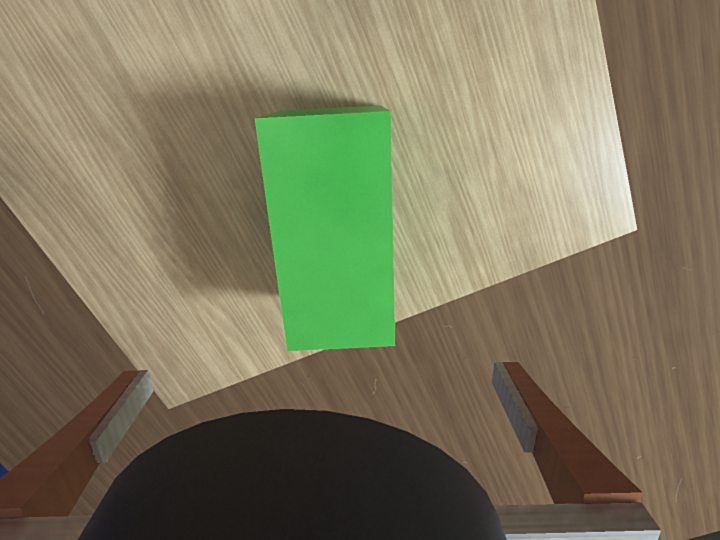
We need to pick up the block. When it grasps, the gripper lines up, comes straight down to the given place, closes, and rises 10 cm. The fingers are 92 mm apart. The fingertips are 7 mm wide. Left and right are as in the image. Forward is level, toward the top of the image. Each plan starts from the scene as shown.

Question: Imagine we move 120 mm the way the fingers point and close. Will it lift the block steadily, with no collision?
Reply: Yes.

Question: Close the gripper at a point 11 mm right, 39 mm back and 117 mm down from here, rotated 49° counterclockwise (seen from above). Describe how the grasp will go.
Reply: It slips out as the fingers close.

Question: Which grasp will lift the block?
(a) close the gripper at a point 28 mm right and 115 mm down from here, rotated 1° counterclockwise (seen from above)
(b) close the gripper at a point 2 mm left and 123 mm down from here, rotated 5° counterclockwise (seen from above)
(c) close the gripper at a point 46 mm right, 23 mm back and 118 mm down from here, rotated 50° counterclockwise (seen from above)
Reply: (b)

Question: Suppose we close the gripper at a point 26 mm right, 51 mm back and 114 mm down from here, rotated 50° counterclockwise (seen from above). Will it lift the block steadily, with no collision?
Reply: No.

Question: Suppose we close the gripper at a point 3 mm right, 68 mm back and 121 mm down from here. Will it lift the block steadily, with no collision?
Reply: No.

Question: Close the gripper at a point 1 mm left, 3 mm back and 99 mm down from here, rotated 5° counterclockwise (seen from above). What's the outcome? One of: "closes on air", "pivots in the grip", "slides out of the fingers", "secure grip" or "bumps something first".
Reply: closes on air

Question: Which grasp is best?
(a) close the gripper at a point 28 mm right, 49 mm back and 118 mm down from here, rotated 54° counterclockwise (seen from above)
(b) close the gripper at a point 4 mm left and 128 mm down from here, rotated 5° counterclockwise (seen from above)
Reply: (b)

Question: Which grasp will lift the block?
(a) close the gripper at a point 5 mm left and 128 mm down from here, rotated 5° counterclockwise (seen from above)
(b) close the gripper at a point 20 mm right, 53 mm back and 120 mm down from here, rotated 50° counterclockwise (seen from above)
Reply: (a)
